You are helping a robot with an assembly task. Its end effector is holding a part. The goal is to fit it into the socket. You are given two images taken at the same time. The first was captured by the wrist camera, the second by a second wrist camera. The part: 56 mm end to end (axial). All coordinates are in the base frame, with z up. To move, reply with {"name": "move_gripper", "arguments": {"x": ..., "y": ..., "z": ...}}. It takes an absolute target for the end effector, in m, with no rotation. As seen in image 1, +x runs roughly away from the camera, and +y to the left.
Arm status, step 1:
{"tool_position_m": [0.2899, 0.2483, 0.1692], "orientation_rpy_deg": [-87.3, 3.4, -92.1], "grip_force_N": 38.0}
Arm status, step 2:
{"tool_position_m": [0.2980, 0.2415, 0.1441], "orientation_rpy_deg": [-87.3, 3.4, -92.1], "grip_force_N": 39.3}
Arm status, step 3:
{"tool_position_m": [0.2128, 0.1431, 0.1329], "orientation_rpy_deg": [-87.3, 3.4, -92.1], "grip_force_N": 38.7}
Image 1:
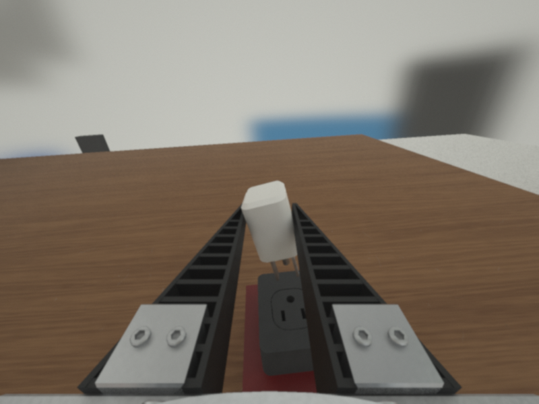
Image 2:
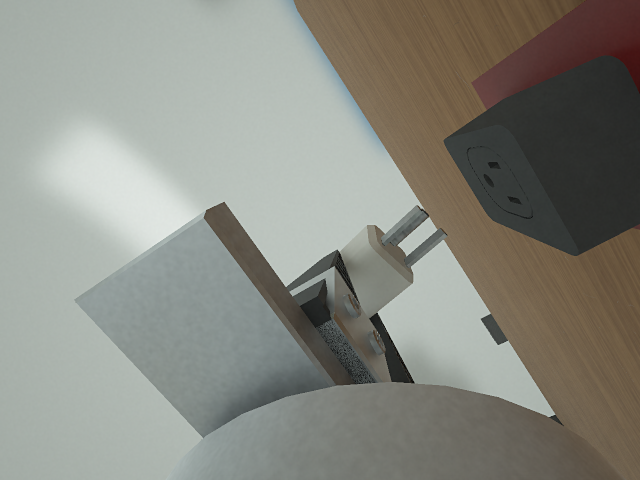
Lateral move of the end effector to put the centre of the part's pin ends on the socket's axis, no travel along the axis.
{"name": "move_gripper", "arguments": {"x": 0.2016, "y": 0.1418, "z": 0.1329}}
